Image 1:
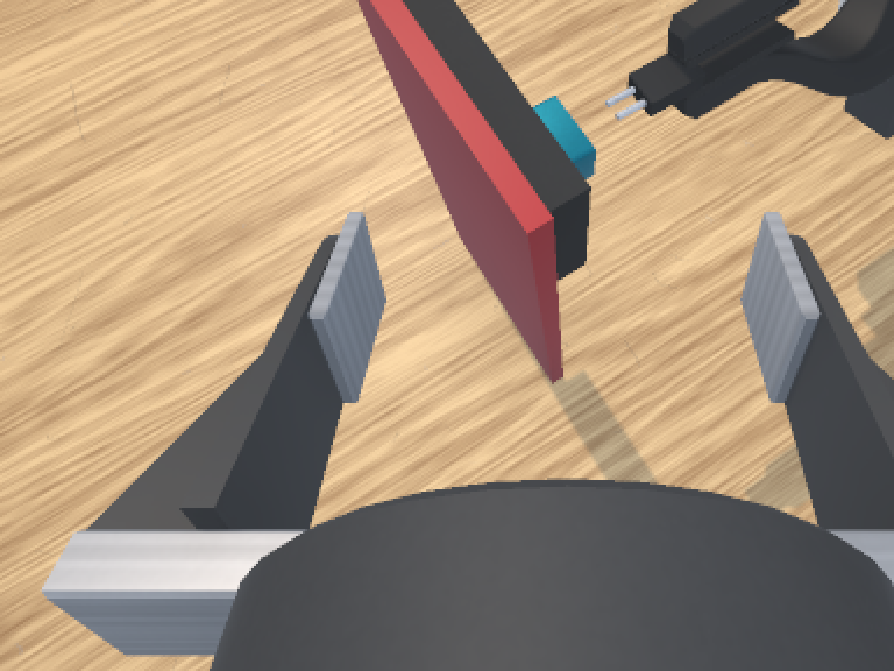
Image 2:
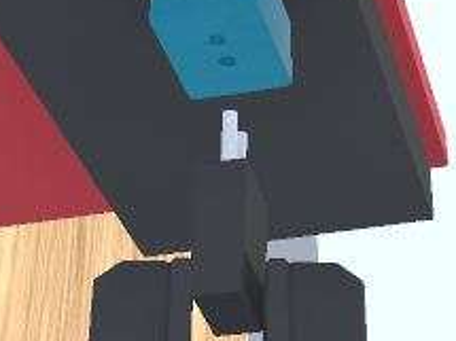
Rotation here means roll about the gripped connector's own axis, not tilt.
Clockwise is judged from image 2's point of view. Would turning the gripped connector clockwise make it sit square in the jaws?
Yes

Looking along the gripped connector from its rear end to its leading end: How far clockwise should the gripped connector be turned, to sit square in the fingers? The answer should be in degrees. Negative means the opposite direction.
15

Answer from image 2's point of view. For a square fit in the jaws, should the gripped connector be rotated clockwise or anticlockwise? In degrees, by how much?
Clockwise, 15°
